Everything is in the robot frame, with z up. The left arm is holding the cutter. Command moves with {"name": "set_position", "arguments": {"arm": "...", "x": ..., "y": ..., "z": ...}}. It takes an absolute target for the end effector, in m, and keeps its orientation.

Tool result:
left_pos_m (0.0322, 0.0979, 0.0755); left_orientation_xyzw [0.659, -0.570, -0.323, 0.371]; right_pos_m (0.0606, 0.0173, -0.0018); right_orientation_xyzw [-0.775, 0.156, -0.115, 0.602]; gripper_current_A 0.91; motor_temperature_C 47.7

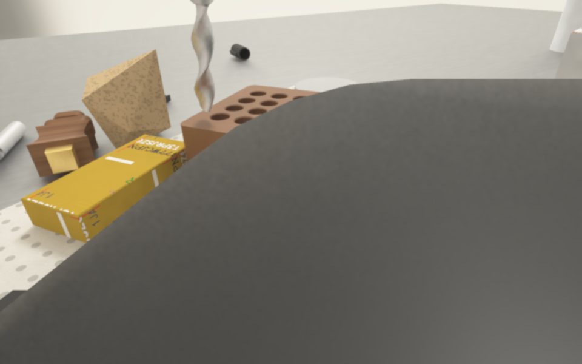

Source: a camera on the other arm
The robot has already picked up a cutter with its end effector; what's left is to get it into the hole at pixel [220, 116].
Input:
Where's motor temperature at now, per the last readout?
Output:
47.7 C
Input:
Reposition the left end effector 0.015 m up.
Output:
{"name": "set_position", "arguments": {"arm": "left", "x": 0.0322, "y": 0.0979, "z": 0.0905}}
